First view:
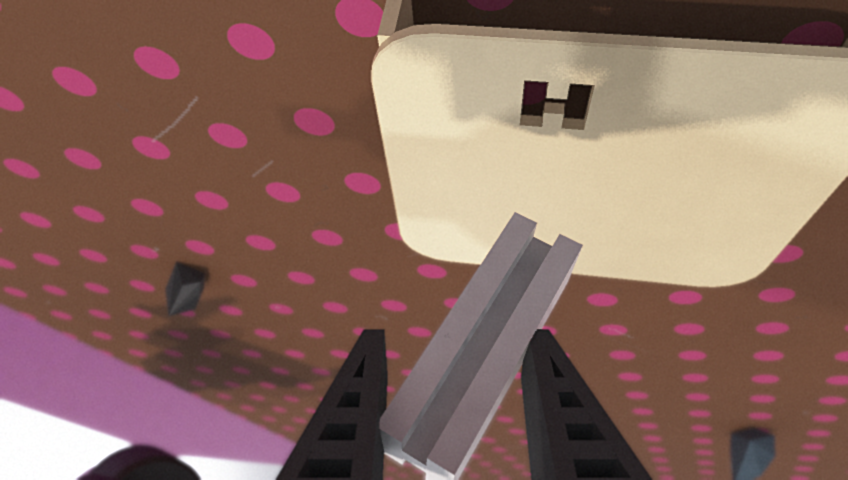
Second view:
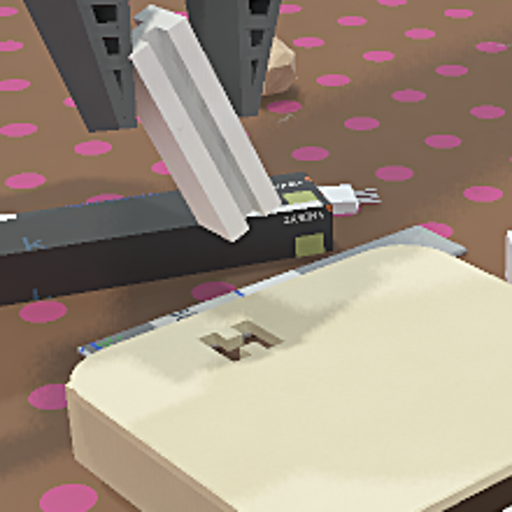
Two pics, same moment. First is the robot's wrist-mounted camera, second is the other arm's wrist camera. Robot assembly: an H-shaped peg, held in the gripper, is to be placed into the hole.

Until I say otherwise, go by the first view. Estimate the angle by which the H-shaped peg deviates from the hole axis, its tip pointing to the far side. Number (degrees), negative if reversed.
+7

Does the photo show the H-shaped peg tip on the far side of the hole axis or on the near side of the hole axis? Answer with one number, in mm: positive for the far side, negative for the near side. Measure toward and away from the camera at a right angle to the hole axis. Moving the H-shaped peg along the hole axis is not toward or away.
+3

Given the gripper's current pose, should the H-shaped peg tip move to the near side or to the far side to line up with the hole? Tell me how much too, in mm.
3 mm to the near side

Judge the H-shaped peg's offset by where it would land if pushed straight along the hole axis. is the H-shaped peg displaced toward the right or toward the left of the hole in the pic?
toward the left

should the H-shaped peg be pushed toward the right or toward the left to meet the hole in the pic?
toward the right

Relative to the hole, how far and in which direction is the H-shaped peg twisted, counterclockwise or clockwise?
It's twisted 3° clockwise.

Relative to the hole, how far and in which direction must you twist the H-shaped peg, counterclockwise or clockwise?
Twist it 3° counterclockwise.

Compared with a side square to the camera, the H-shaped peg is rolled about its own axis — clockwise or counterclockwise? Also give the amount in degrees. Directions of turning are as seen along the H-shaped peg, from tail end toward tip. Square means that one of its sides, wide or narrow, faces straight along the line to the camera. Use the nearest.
7 degrees counterclockwise

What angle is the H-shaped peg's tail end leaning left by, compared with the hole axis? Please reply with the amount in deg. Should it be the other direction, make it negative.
+22

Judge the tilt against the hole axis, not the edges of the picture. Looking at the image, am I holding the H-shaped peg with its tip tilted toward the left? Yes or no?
No
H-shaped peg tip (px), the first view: [542, 248]
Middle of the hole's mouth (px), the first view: [555, 106]
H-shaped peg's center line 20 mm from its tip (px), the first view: [488, 337]
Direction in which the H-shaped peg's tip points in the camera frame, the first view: [0.51, -0.71, 0.47]
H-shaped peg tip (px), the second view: [240, 213]
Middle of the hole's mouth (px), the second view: [241, 340]
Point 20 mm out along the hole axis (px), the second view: [235, 253]
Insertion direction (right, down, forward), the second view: [-0.02, 0.87, 0.50]
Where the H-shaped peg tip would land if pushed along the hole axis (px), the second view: [248, 347]
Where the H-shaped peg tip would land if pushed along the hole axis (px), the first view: [550, 117]

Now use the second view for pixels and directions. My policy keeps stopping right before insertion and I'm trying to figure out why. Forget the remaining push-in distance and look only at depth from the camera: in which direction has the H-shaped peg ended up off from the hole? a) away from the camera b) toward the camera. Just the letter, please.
b

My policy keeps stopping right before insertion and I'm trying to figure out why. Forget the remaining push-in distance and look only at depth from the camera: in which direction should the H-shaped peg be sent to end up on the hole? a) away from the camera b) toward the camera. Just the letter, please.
a
